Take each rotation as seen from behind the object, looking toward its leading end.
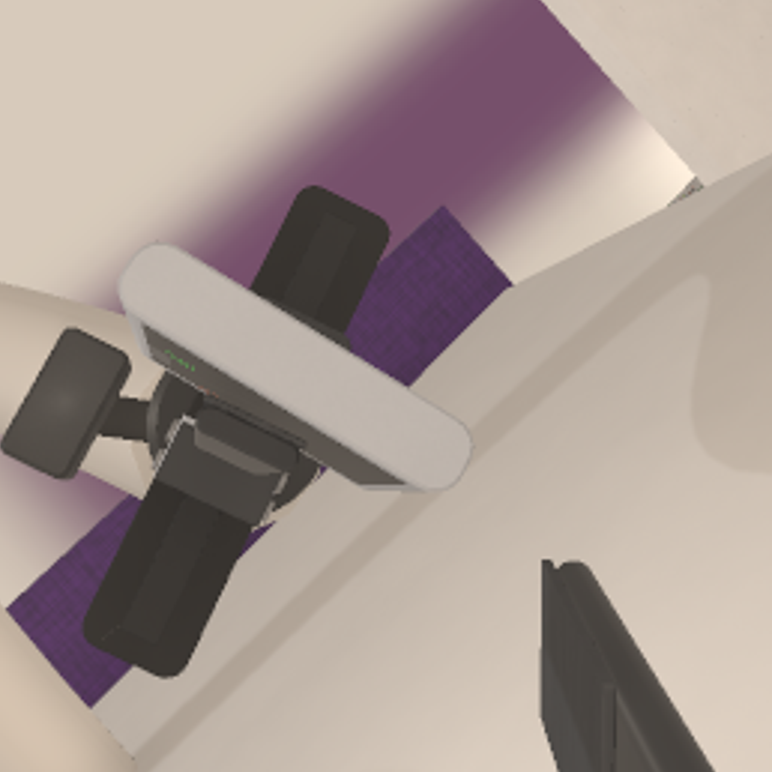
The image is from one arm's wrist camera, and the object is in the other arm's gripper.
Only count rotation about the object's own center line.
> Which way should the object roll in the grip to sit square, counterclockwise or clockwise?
clockwise

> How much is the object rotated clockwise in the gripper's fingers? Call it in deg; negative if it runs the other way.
-5
